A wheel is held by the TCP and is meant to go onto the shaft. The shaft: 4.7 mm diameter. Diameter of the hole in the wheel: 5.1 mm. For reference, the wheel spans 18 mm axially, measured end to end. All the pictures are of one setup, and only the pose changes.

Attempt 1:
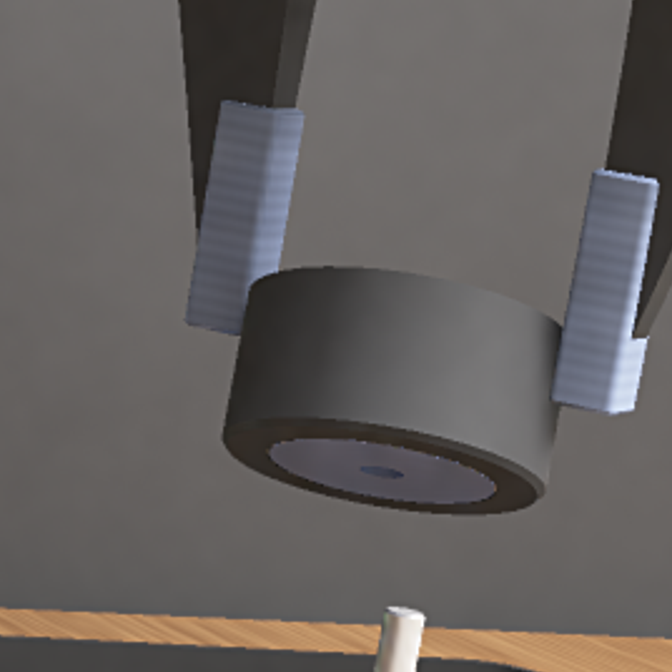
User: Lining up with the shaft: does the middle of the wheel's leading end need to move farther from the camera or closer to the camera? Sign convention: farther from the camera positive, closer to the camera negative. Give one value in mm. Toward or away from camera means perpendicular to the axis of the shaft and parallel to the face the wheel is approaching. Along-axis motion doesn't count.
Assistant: -0.9
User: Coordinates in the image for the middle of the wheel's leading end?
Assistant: (381, 472)
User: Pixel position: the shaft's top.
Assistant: (405, 611)
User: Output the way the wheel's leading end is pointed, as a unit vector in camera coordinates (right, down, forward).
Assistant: [-0.19, 0.97, -0.15]

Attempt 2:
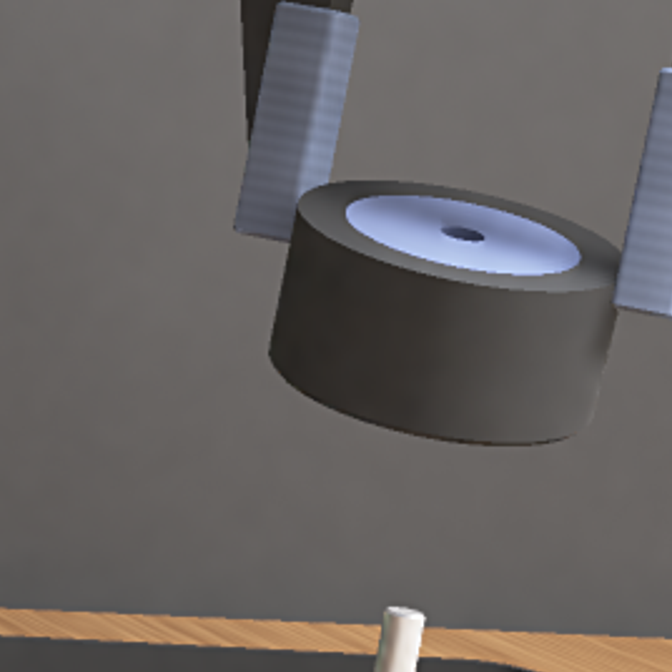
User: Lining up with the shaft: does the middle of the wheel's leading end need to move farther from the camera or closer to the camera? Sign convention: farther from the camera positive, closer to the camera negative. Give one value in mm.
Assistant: -0.6
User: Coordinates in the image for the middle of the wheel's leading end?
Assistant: (429, 387)
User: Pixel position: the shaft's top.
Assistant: (405, 611)
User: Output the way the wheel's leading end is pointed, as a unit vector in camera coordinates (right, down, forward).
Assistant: [-0.16, 0.90, 0.40]

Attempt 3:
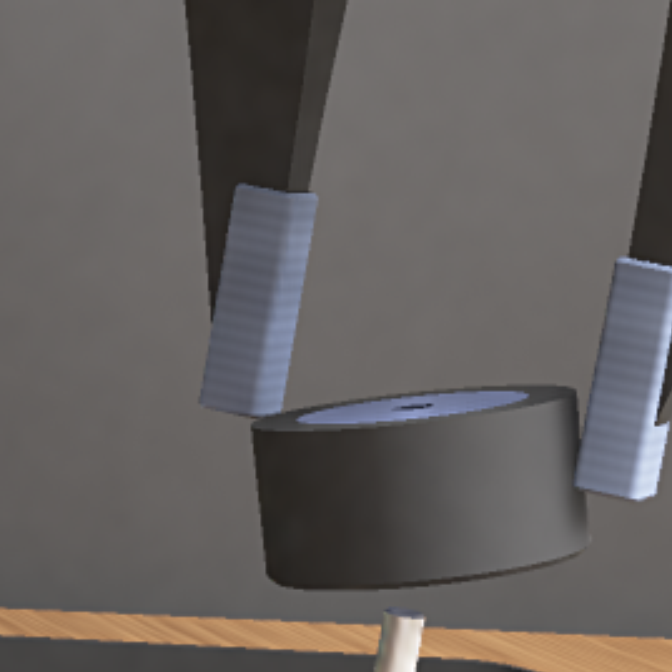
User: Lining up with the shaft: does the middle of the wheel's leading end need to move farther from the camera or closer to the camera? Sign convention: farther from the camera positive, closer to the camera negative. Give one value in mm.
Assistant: -5.1
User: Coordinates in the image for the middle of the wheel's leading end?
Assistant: (427, 564)
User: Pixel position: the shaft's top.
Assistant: (405, 611)
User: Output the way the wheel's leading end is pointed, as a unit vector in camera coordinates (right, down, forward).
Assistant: [0.11, 0.98, 0.16]

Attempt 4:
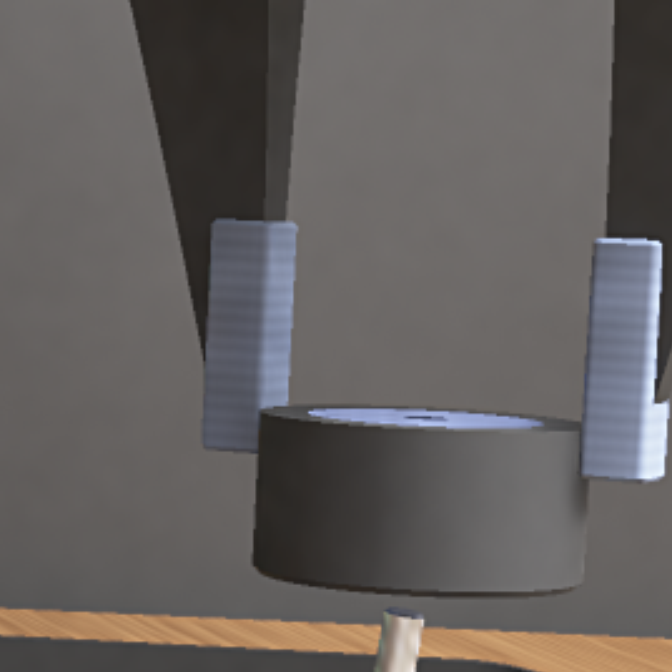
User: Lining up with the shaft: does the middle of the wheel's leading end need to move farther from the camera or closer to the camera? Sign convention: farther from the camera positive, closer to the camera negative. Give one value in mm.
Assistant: 3.1
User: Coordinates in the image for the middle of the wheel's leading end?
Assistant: (416, 578)
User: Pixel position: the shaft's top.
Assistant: (405, 611)
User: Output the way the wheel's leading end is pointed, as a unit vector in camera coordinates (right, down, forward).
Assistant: [-0.04, 0.99, 0.15]

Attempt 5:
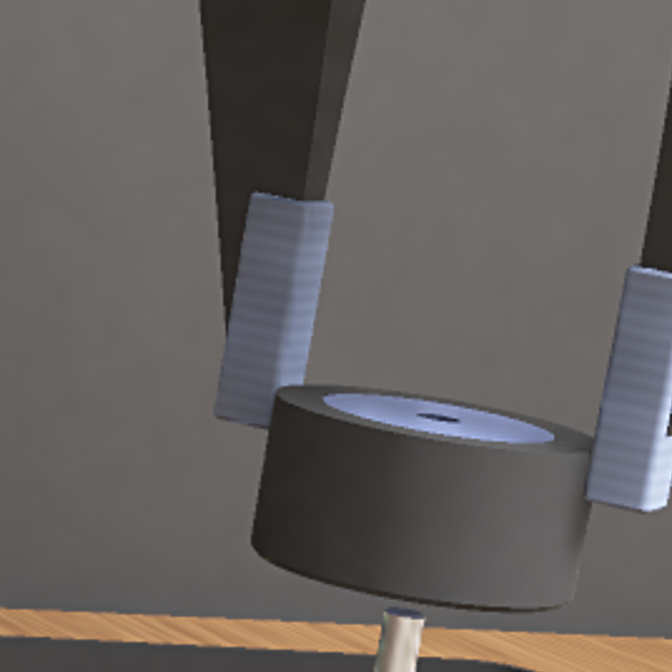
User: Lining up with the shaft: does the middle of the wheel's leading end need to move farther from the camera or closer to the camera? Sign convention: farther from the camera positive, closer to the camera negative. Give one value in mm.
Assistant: 0.0
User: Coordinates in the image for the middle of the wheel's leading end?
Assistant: (410, 574)
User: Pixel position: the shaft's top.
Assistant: (405, 611)
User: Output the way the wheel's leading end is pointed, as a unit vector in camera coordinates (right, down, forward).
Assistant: [-0.15, 0.96, 0.22]

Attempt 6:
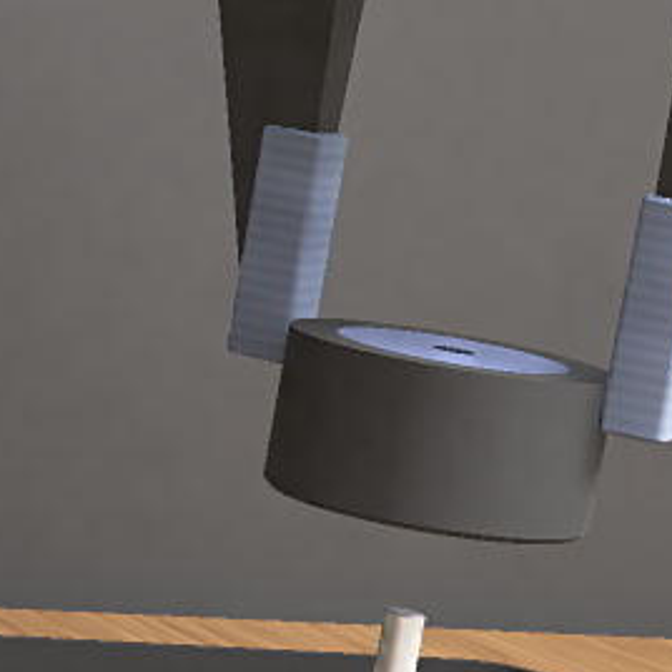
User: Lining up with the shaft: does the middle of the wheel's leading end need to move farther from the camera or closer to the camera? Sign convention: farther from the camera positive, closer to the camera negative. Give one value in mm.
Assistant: 0.0
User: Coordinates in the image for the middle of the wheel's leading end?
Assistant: (424, 507)
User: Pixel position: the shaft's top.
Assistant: (405, 611)
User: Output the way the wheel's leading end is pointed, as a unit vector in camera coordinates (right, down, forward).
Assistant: [-0.16, 0.96, 0.22]

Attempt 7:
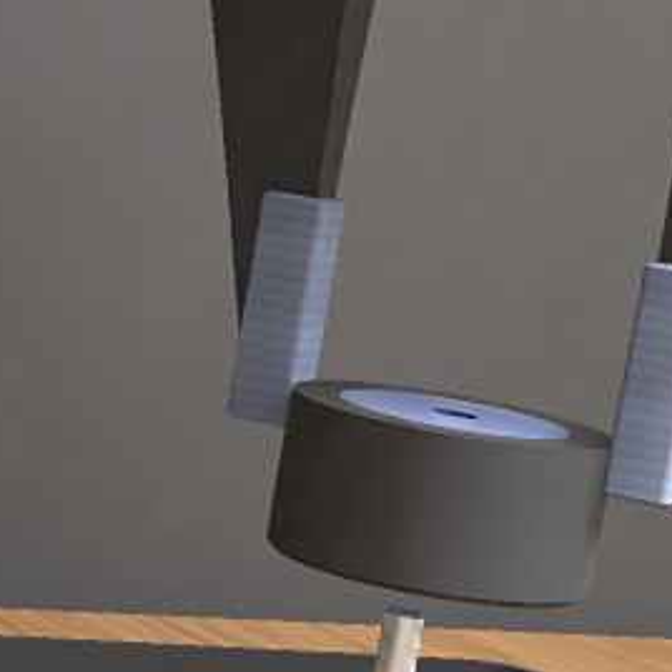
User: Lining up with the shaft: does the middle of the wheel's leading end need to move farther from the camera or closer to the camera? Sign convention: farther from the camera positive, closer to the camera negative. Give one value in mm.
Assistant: -2.2
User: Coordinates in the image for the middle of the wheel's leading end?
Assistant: (425, 569)
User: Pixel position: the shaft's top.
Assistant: (405, 611)
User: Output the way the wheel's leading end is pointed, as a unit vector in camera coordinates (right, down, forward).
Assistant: [-0.16, 0.96, 0.22]

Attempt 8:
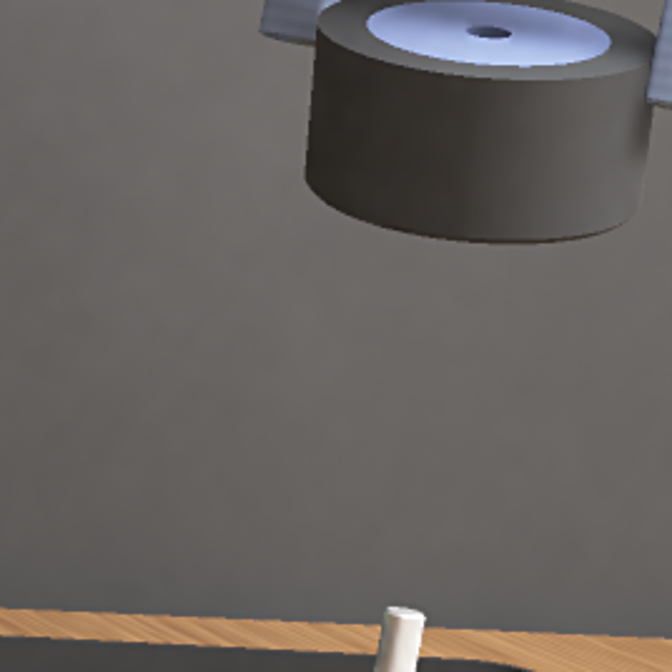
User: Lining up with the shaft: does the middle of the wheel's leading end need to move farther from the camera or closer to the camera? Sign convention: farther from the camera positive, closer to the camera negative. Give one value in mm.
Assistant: 2.5
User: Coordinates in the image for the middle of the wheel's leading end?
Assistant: (471, 193)
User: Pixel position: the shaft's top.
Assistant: (405, 611)
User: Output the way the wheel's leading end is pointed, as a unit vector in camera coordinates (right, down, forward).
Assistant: [-0.05, 0.90, 0.43]
